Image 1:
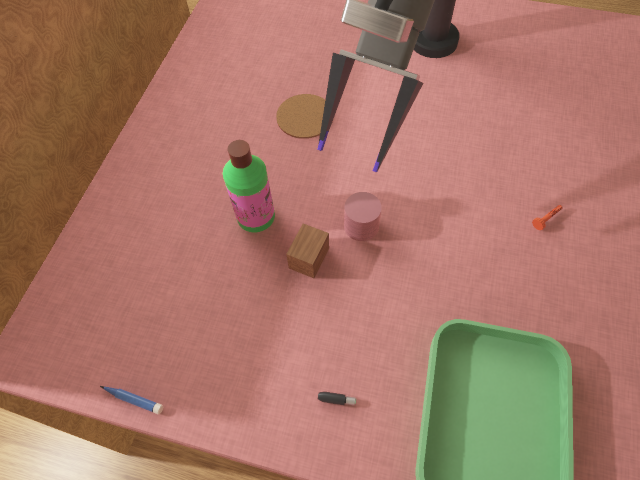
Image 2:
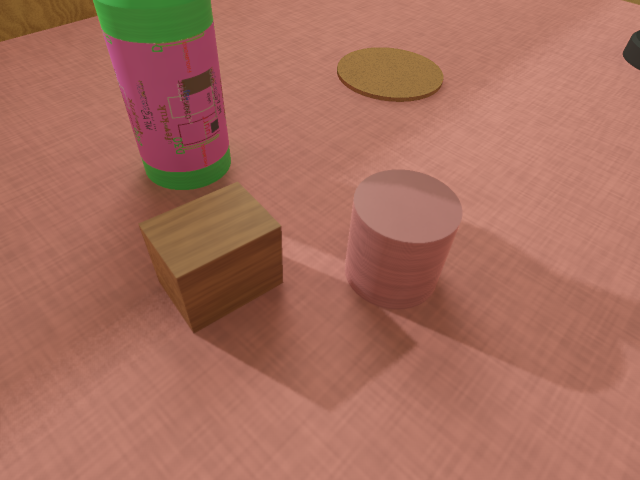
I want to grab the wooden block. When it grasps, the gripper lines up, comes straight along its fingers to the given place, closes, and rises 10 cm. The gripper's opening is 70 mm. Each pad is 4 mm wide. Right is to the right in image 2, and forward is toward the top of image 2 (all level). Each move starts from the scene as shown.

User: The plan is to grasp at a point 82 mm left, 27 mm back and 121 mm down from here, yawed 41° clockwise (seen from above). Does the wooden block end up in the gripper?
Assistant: No

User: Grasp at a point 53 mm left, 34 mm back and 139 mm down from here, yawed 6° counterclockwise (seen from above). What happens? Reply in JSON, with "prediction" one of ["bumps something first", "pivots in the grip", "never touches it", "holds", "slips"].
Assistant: {"prediction": "bumps something first"}

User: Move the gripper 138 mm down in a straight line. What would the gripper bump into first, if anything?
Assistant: The cylinder

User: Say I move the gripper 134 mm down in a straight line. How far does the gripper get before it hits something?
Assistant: About 110 mm

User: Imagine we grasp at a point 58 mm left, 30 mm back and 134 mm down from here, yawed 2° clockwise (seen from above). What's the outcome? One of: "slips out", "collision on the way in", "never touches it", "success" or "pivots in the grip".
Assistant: collision on the way in

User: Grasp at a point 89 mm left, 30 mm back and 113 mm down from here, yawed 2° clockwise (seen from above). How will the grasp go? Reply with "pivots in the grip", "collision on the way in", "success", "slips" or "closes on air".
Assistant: closes on air

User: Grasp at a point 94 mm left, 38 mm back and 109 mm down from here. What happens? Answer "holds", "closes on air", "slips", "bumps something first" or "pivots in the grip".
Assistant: closes on air

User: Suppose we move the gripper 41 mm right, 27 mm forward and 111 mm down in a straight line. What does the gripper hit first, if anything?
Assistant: Nothing

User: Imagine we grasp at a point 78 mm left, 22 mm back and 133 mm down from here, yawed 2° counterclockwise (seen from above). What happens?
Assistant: It's held firmly, and lifts cleanly.

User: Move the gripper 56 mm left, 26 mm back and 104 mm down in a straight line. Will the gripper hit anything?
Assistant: No.

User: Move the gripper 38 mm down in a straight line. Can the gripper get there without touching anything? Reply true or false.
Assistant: true
